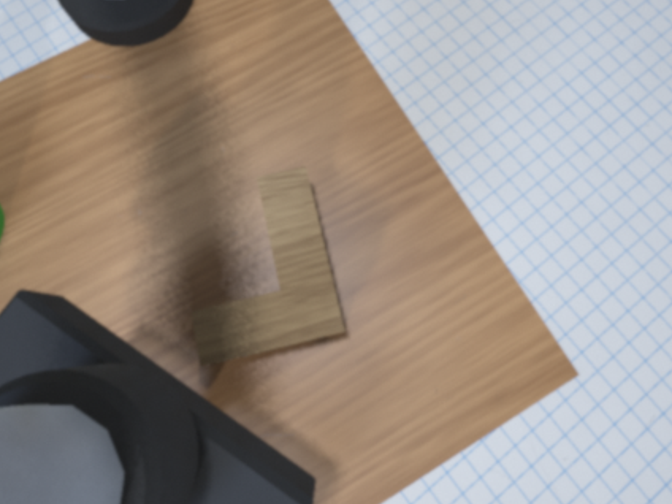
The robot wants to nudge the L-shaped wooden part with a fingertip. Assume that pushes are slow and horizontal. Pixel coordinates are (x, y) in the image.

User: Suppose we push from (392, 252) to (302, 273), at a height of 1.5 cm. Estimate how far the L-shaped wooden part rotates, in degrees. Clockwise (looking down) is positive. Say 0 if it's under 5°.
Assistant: 0
